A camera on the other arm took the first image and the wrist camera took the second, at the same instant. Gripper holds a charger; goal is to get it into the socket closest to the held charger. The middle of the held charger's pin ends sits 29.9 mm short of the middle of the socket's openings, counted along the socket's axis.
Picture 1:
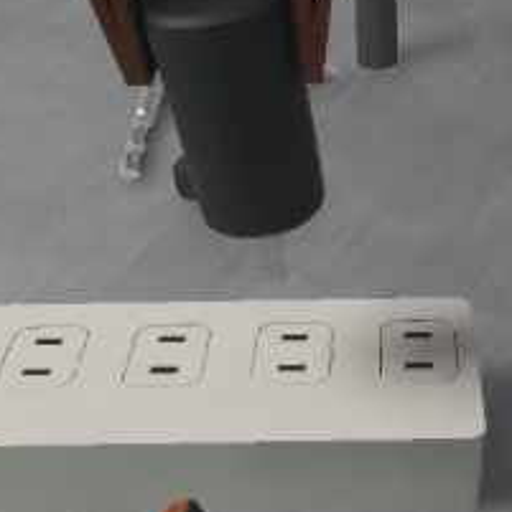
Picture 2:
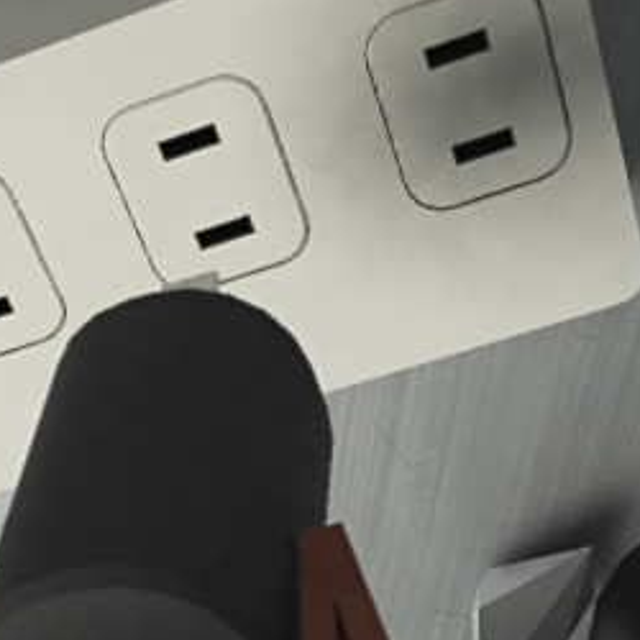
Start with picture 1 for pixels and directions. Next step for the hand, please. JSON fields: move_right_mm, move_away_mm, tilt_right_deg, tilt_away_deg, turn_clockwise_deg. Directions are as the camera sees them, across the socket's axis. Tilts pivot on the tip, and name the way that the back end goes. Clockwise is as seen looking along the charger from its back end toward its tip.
{"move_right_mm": 0.4, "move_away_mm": 3.2, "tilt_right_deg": 5, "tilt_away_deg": -1, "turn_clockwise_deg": 0}
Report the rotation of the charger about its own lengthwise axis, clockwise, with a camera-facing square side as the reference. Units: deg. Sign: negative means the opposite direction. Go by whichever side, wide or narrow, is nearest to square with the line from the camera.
12.0
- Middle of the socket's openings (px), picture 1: (293, 352)
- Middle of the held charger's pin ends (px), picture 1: (280, 265)
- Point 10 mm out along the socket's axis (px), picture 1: (289, 322)
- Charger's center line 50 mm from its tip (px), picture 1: (229, 51)
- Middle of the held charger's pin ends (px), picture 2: (212, 330)
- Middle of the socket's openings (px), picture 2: (207, 188)
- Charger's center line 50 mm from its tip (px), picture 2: (151, 625)
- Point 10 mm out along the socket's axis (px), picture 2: (205, 224)
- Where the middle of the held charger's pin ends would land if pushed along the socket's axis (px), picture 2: (216, 210)
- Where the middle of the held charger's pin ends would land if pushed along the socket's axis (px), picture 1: (292, 360)
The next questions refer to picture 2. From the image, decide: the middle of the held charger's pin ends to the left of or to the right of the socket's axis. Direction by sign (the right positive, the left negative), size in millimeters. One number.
1.2
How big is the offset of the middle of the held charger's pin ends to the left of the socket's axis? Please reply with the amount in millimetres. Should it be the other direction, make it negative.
-1.2
